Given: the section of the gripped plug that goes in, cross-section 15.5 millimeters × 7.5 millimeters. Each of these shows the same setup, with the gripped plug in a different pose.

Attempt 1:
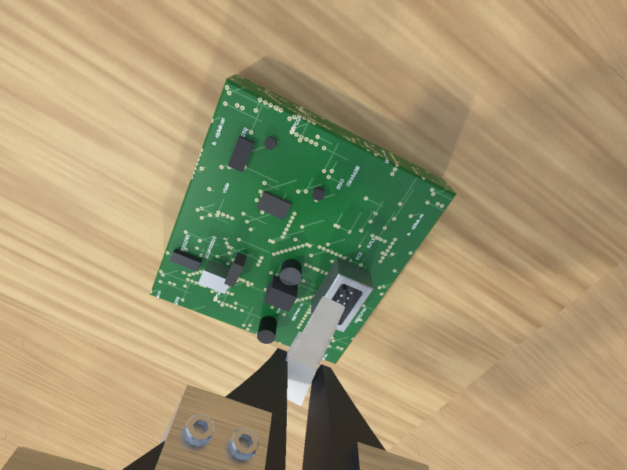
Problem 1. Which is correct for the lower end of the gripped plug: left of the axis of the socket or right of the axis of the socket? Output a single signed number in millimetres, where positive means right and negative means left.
-5

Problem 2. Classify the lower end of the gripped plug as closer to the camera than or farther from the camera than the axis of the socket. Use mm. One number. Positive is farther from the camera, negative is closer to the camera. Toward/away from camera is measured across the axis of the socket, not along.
-4
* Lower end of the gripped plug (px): (327, 317)

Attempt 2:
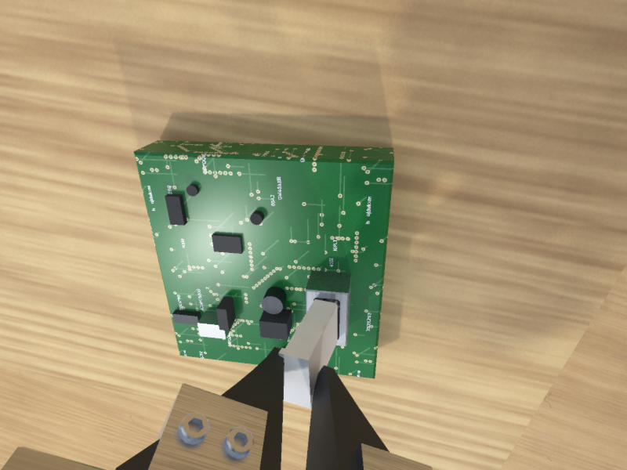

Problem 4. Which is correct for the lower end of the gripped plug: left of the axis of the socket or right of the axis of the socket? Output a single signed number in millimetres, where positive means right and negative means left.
0

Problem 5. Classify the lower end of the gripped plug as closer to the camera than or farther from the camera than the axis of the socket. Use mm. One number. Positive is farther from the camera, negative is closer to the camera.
0
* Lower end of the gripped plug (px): (326, 320)

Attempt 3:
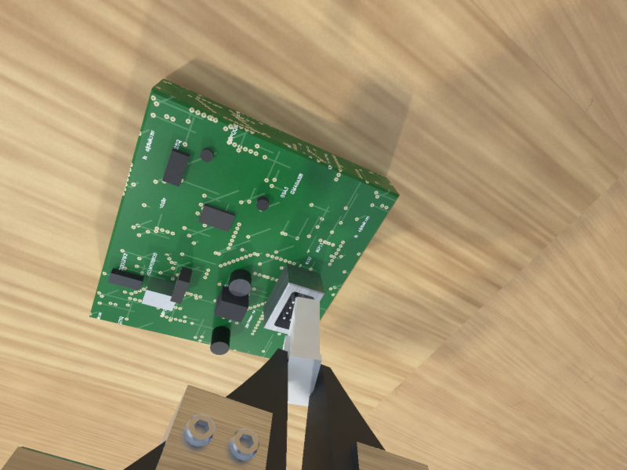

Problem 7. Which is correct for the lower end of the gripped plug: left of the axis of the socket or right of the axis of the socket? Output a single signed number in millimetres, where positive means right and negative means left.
+3

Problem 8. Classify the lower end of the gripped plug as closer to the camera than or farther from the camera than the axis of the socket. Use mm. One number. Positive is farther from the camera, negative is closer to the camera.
-5
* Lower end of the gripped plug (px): (303, 317)

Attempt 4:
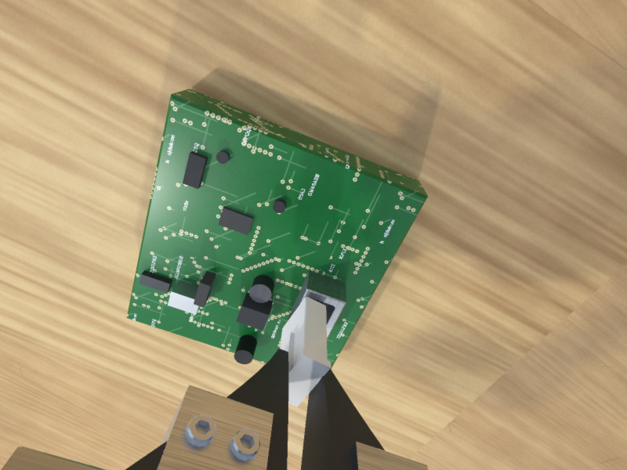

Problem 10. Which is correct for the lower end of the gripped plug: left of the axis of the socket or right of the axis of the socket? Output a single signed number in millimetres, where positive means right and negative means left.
-3

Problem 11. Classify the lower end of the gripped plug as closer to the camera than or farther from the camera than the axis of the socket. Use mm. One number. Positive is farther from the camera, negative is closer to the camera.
-2
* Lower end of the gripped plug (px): (303, 317)
